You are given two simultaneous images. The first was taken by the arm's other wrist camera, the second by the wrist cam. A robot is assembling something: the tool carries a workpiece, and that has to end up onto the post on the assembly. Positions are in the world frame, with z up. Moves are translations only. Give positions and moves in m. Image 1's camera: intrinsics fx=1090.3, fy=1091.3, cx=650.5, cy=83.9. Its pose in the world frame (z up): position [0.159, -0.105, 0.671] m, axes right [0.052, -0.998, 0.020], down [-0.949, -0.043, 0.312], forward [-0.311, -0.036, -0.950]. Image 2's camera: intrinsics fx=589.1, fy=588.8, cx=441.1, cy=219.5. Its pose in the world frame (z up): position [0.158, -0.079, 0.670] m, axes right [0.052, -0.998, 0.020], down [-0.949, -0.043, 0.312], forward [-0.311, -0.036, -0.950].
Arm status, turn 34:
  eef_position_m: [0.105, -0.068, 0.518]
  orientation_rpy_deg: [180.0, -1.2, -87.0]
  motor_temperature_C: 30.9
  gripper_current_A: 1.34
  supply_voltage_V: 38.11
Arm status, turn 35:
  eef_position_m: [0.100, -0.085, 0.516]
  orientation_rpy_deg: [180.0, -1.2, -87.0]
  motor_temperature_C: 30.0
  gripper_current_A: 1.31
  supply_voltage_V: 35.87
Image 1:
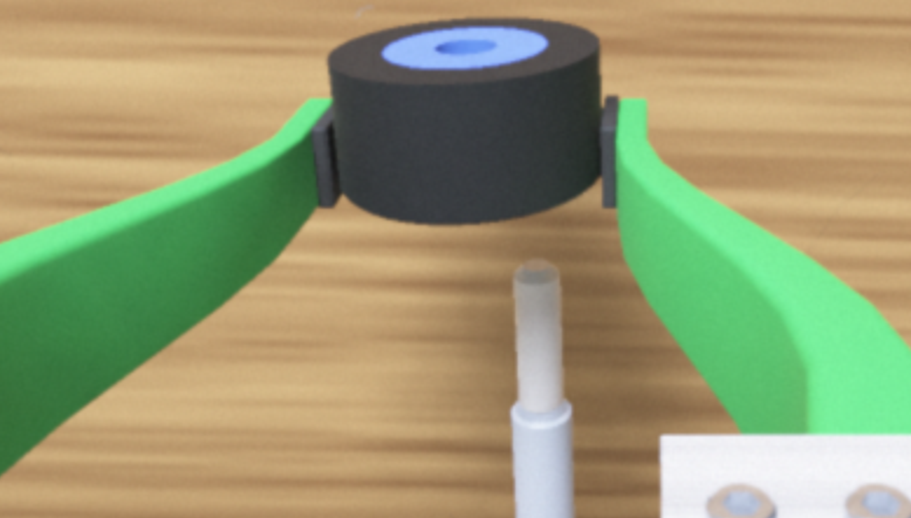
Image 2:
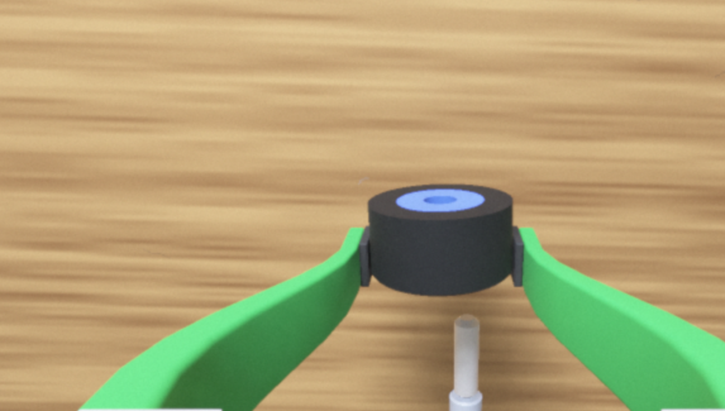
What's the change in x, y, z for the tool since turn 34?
[-0.005, -0.017, -0.002]

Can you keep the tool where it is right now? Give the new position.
[0.100, -0.085, 0.516]

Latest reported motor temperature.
30.0 C

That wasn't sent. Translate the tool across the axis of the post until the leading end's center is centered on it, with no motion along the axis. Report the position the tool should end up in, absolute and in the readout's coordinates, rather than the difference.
[0.100, -0.092, 0.507]
